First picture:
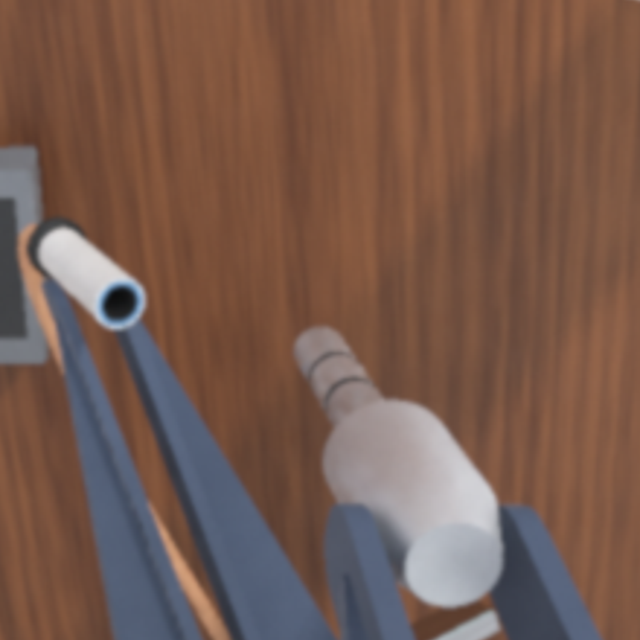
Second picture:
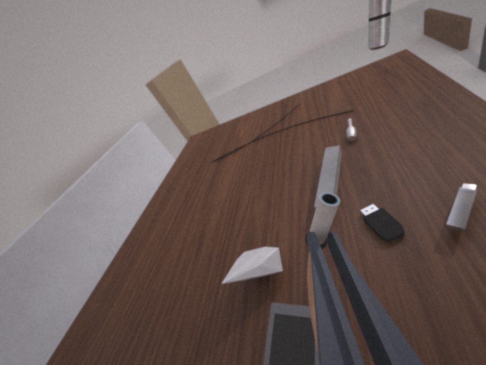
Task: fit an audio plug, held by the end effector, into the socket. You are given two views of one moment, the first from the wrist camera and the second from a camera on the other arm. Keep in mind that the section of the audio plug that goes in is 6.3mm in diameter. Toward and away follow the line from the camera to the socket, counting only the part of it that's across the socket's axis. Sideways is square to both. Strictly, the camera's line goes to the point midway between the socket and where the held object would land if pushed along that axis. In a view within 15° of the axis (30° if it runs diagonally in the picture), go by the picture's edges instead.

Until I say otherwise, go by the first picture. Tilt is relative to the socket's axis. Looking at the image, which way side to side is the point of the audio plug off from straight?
Right

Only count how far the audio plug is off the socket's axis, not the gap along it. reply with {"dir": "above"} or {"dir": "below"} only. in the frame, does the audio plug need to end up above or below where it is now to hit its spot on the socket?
{"dir": "below"}

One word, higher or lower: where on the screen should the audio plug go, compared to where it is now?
lower

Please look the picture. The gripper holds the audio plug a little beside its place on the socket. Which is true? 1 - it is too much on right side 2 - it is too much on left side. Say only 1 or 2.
1

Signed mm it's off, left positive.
-1.5 mm

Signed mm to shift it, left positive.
1.5 mm
